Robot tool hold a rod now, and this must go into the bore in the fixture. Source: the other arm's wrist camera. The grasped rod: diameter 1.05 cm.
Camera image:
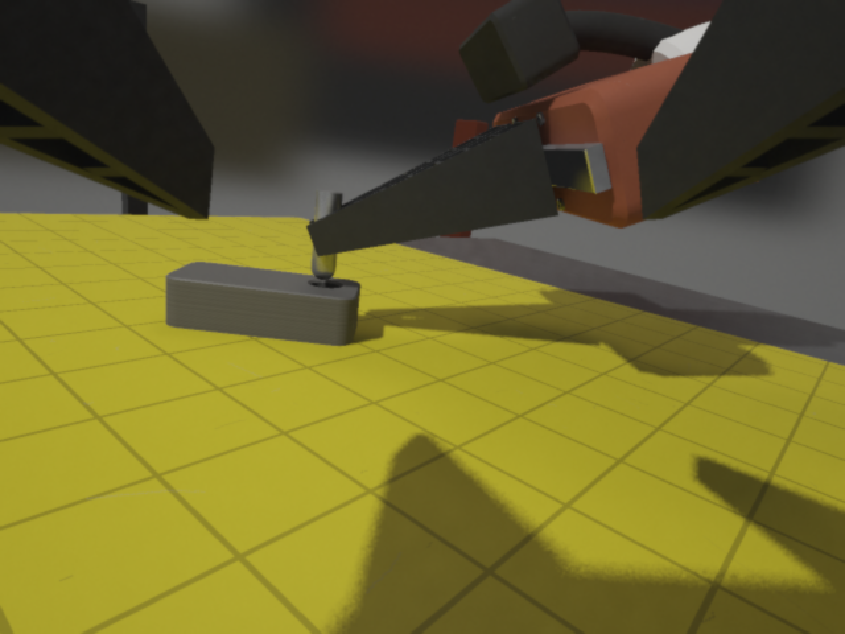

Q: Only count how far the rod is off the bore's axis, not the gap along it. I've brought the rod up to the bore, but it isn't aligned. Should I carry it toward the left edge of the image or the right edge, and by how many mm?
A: The right edge, 1.4 mm
